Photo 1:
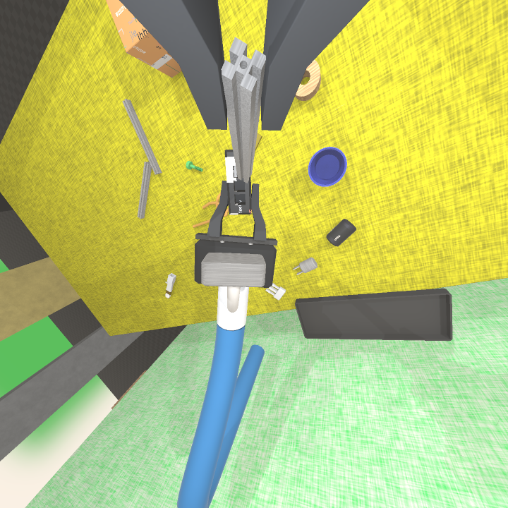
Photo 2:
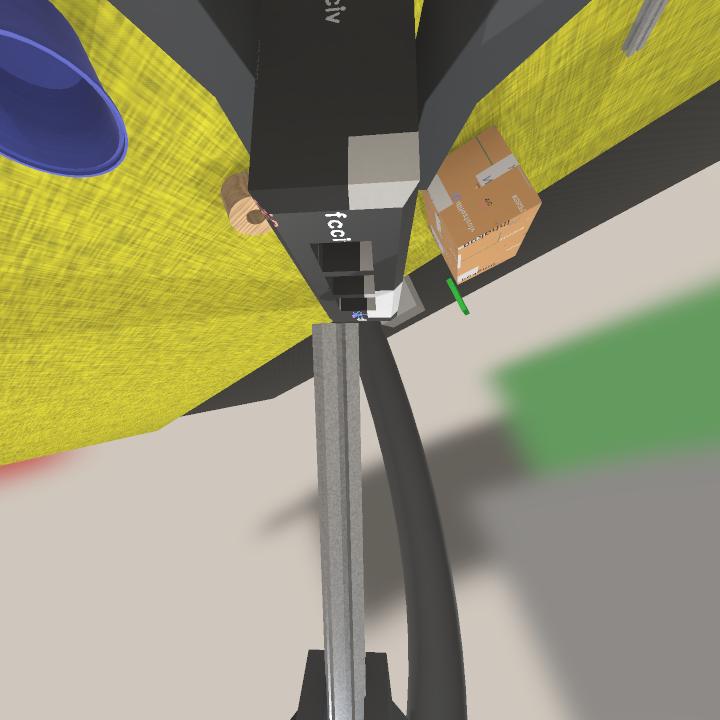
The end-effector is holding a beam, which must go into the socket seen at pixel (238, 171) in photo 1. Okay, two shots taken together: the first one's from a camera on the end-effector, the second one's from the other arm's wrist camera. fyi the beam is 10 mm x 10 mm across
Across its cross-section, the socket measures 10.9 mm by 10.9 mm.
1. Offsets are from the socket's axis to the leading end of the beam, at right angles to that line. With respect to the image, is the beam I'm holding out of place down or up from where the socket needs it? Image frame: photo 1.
down

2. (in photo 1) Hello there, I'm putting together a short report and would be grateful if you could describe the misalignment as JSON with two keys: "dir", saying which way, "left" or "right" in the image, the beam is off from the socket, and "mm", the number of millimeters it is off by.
{"dir": "right", "mm": 5.8}

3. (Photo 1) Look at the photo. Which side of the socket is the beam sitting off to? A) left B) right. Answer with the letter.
B

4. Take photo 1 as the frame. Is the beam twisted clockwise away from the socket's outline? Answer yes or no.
Yes

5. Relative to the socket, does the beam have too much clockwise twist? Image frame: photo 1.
Yes.

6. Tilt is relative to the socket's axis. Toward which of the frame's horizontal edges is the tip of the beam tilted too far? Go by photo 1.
Toward the bottom edge

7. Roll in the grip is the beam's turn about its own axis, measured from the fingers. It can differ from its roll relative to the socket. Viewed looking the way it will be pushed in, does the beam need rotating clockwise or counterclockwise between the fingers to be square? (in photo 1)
counterclockwise

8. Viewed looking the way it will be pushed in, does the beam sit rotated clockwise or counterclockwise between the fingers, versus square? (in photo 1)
clockwise

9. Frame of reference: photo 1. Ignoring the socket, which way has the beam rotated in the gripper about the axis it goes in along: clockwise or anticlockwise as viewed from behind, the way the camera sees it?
clockwise
